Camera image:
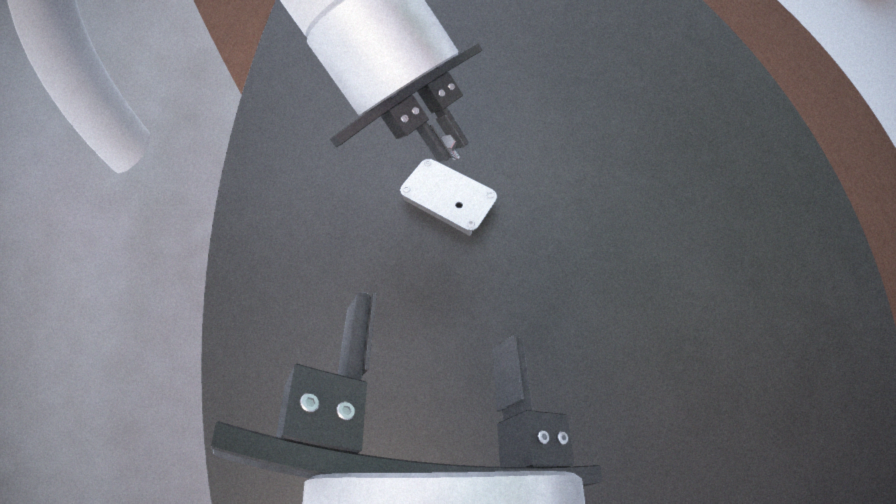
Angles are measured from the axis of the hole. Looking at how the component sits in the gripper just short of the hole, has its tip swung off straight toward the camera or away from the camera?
Its tip has swung 16° away from the camera.
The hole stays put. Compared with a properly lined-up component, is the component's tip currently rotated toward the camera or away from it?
The tip is rotated 16° away from the camera.
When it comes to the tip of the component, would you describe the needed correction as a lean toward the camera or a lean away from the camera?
Toward
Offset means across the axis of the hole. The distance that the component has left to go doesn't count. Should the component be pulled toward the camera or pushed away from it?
pushed
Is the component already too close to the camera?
Yes
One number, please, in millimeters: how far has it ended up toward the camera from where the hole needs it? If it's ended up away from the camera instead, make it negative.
+2 mm
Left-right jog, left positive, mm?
-3 mm
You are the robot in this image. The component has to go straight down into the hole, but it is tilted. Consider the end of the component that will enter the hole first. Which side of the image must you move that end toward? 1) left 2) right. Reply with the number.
1
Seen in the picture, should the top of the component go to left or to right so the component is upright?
right
